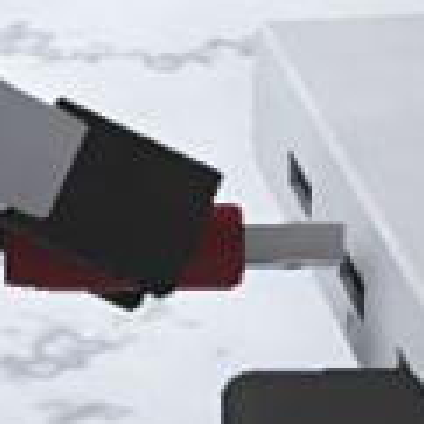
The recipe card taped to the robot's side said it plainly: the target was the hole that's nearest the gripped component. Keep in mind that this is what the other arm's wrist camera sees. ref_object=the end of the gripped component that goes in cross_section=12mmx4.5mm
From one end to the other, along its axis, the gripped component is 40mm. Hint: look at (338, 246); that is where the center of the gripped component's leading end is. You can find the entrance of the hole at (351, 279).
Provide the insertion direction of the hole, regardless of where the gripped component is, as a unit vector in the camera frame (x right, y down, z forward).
[0.99, -0.04, 0.14]
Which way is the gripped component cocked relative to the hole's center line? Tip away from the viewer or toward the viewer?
Toward
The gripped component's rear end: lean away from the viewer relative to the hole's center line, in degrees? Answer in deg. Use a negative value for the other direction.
5
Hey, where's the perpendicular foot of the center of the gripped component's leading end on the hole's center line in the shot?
(331, 281)
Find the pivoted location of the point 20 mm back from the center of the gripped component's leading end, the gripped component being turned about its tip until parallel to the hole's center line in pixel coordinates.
(173, 256)
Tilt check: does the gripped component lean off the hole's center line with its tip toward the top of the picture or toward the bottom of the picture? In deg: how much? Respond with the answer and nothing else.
3 degrees down
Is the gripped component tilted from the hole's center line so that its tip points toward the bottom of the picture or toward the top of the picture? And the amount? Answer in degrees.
3 degrees down
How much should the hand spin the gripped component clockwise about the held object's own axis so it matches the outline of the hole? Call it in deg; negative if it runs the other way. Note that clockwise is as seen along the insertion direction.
32
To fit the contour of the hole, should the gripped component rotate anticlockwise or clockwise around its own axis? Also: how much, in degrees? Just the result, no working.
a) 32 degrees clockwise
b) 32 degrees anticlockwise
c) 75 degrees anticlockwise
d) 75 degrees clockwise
a
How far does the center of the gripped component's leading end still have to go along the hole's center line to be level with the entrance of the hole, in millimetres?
2 mm
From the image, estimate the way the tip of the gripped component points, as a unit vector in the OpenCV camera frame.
[1.00, -0.01, 0.05]
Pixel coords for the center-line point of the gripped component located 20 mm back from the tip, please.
(171, 248)
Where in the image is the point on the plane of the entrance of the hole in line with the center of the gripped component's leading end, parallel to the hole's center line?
(358, 244)
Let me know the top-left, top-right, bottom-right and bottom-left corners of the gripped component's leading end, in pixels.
(330, 231), (345, 222), (346, 261), (331, 268)
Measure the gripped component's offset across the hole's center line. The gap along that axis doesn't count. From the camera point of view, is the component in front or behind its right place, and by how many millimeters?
In front, 5 mm
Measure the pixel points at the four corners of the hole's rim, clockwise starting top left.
(339, 237), (365, 285), (363, 324), (337, 274)
